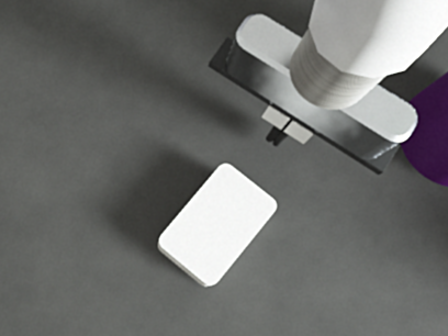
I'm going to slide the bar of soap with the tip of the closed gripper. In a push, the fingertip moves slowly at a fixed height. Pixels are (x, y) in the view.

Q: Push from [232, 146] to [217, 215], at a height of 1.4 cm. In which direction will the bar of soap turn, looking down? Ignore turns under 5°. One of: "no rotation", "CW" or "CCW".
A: no rotation
